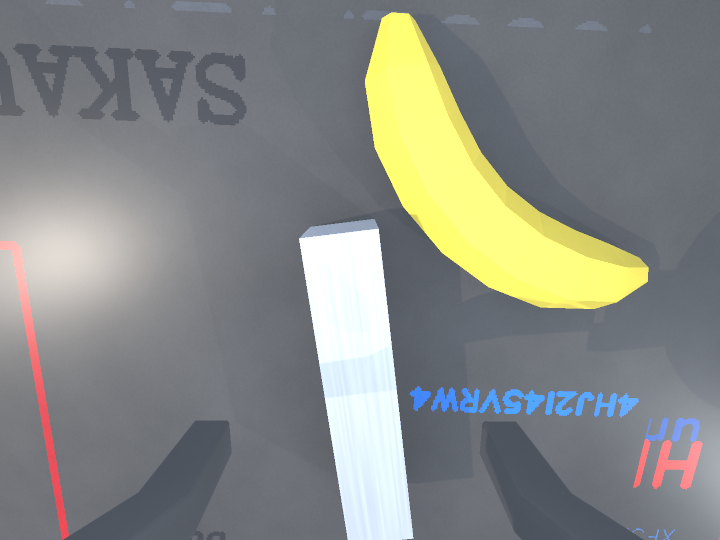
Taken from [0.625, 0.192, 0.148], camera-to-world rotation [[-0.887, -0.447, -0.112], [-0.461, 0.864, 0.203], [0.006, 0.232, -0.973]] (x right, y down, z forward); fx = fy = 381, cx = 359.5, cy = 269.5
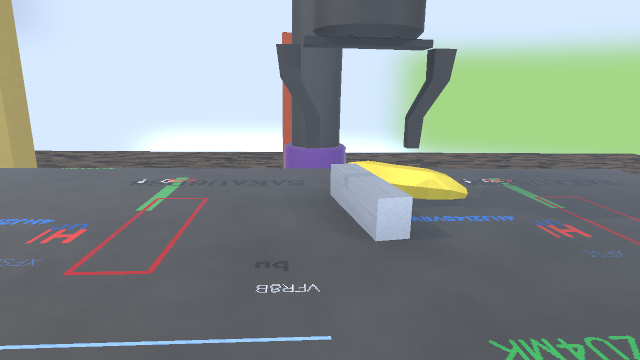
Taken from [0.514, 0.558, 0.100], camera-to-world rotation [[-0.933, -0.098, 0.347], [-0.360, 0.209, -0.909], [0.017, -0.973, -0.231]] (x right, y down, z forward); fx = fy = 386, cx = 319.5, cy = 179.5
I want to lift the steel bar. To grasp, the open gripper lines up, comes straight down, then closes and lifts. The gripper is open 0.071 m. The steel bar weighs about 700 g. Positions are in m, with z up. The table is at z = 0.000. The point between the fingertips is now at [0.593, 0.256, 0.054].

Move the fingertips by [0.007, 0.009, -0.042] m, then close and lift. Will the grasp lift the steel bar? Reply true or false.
true

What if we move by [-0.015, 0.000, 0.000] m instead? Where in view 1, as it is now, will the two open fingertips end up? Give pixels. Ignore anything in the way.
[277, 458] and [524, 459]

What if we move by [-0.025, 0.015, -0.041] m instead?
[306, 424] and [482, 425]

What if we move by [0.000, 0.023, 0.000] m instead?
[200, 497] and [440, 498]

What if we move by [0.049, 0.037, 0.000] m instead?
[22, 469] and [269, 469]

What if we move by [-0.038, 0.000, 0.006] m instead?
[351, 508] and [605, 508]

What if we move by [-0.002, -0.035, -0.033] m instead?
[305, 301] and [509, 303]

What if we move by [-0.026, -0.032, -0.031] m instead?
[362, 339] and [563, 340]
